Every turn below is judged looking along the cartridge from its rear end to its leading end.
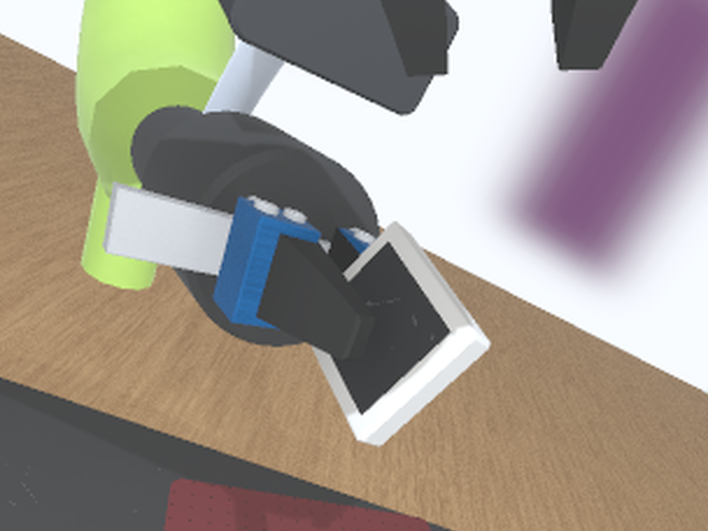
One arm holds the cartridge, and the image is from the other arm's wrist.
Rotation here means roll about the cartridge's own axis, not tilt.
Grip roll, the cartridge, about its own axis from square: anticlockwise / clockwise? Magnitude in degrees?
Anticlockwise, 17.9°
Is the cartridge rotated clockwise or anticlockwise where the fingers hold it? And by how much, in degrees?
Anticlockwise, 17.9°
